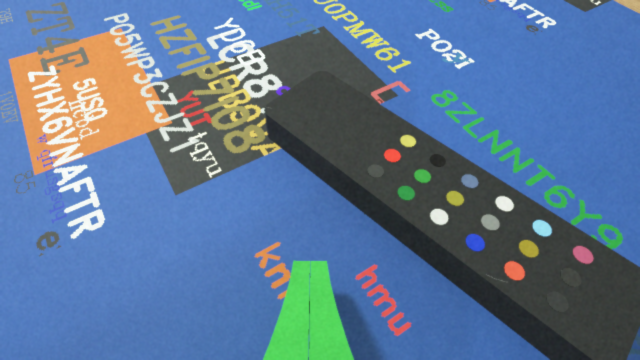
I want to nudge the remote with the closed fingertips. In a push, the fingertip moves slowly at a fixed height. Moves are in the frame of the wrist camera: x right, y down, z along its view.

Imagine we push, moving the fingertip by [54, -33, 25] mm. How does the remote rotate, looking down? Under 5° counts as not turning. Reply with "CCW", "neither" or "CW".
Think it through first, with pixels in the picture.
The push goes from [309, 277] to [430, 189].
In the picture, it goes mostly right.
The center of mass is at [424, 193].
The push's line passes through the center of mass.
Pushing right, through the center of mass, slides it with almost no turn.
Answer: neither
